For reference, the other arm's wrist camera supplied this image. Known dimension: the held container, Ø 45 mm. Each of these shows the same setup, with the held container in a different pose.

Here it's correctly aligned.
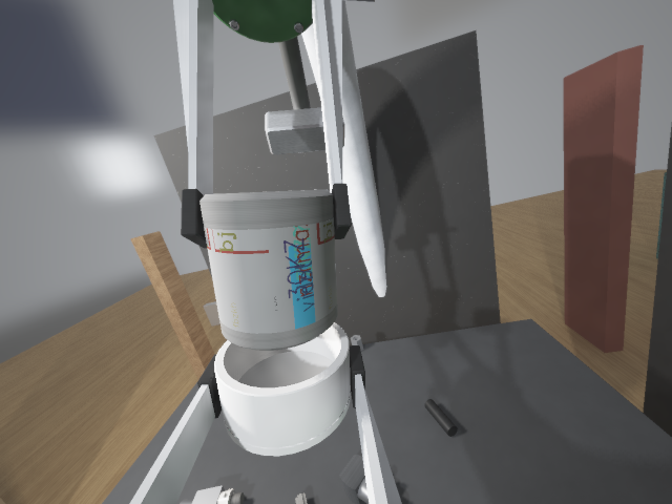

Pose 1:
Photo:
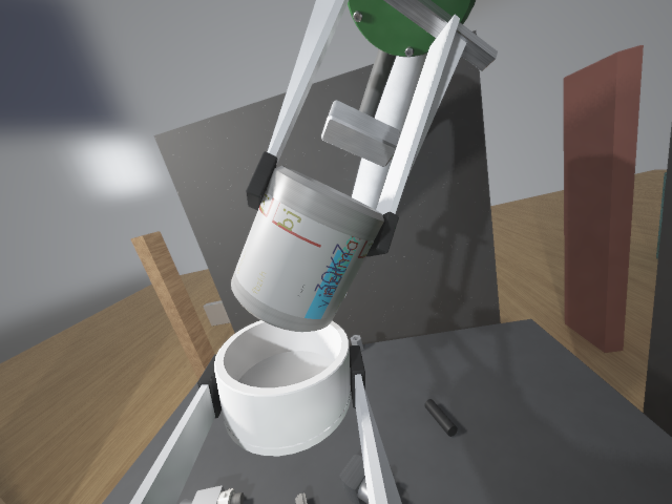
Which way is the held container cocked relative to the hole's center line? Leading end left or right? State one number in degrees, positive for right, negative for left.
-26.3
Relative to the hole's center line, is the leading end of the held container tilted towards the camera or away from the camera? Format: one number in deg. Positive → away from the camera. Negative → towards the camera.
8.4
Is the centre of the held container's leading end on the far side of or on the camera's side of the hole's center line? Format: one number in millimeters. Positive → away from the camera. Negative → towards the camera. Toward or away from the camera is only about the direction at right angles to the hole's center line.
7.1
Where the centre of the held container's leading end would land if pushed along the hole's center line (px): (287, 334)
